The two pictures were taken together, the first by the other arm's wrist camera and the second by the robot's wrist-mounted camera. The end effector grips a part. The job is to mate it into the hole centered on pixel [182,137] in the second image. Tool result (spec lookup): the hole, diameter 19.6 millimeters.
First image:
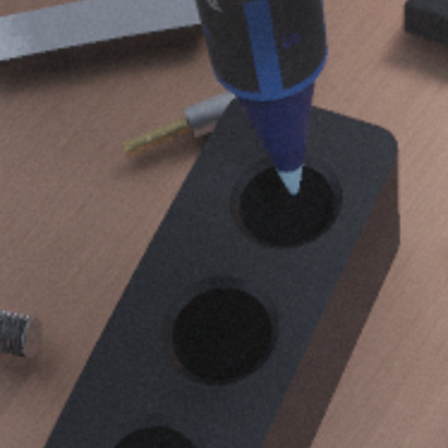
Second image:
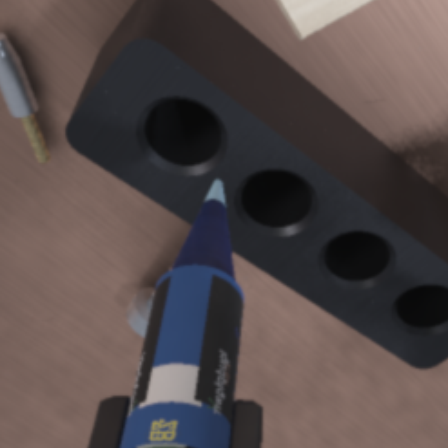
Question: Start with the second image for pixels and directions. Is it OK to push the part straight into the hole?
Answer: No. Shift the part 10.5 mm left and 3.2 mm away from the camera. Then guide it straight in.
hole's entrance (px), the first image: (285, 199)
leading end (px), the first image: (293, 189)
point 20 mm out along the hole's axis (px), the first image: (275, 142)
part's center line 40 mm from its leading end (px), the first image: (268, 49)
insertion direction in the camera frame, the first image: [0.00, 0.35, 0.94]
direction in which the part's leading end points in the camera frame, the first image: [0.00, 0.34, 0.94]
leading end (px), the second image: (218, 182)
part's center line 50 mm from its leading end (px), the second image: (193, 339)
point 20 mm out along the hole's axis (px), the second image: (171, 184)
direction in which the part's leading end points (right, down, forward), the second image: [0.00, -0.73, 0.68]
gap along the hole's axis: 19.6 mm
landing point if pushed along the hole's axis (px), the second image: (225, 137)
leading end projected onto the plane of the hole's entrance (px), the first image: (303, 243)
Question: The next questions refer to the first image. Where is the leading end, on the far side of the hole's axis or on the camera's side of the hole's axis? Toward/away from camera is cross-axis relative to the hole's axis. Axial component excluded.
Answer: camera's side
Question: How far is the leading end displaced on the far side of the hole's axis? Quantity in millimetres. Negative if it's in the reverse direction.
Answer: -10.9
